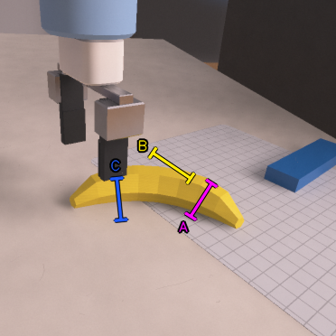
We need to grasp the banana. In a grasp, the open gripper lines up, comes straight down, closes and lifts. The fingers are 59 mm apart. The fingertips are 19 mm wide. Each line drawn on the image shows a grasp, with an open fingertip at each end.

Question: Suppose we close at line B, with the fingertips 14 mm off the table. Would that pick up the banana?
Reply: No
